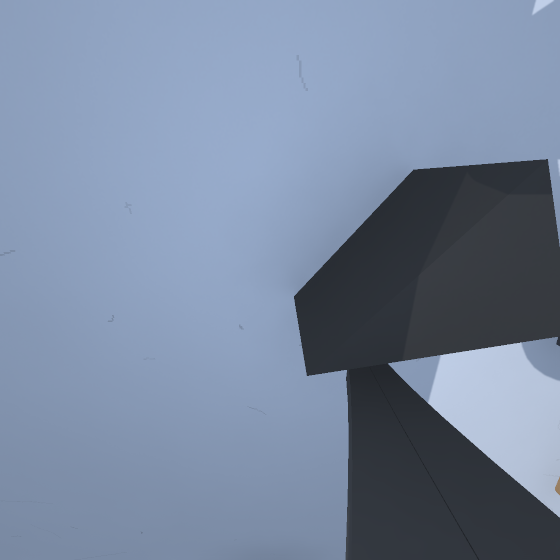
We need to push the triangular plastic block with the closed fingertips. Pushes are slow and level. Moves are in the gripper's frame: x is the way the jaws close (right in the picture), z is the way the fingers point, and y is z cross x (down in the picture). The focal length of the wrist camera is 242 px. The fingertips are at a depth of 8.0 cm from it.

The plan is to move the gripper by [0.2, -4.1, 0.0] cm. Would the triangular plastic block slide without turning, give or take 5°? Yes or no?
No
